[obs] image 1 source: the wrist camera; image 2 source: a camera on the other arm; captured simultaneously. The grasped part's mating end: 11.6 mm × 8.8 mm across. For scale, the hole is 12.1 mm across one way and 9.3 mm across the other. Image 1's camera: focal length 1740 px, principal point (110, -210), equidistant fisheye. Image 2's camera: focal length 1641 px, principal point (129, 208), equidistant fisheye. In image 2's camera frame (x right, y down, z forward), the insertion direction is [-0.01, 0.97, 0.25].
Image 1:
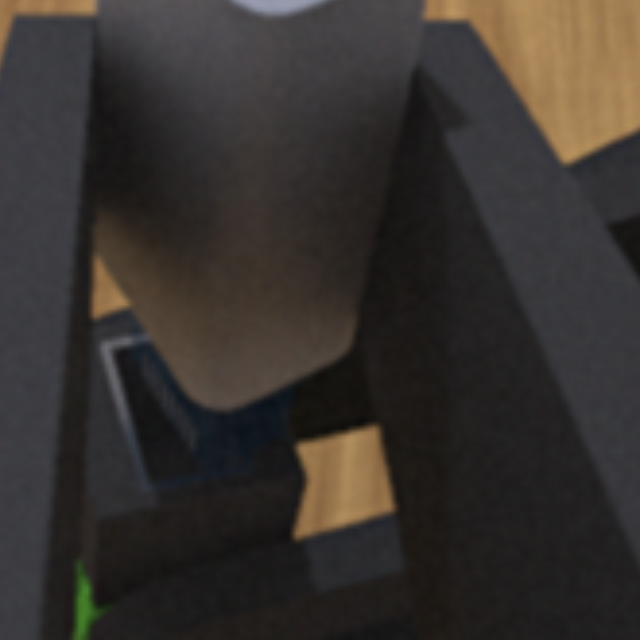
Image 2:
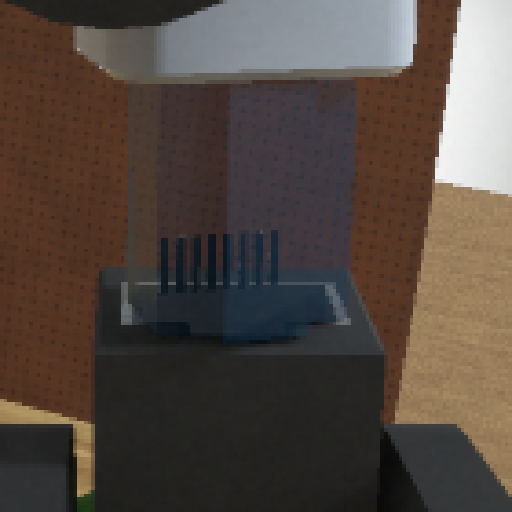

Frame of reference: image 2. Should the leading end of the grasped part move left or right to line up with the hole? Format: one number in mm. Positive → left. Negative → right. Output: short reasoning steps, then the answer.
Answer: Tip at (235, 313), hole at (232, 303)
Gap along the axis ≈ 0.2 mm
Pushed straight in, it lands at (235, 316)
Its miss has a component of 3.8 px right
Scale that way ≈ 16.7 px/mm
Offset = 3.8 / 16.7 = 0.2 mm
Answer: 0.2

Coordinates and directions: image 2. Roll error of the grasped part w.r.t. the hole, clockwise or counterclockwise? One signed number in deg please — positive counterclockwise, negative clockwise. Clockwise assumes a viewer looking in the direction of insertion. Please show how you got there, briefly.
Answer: Across its tip, its midline runs from (141, 321) to (327, 306)
Matched to the hole, that would run from (137, 313) to (333, 314)
So it's rolled about 15° counterclockwise
Answer: 15

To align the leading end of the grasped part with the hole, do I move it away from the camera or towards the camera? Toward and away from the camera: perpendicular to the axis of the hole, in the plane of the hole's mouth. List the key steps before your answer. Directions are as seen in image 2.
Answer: Image 2: tip at (235, 313), hole at (232, 303)
Image 1: tip at (206, 397), hole at (175, 405)
Let g be the gap along the axis, d the offset away from image 2's camera, and s the offset to the right in image 2
s ≈ 0.2 mm
In image 2 it looks -0.6 mm out along the axis: 0.95 g + 0.31 d = -0.6
In image 1 it looks 2.2 mm across the axis (right is positive): -0.96 d - 0.27 s = 2.2
Solving: g = 0.1 mm, d = -2.3 mm
Answer: Away
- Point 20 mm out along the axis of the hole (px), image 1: (189, 257)
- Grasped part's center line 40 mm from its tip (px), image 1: (247, 49)
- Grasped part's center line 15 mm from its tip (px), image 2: (241, 62)
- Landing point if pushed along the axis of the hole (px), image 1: (205, 398)
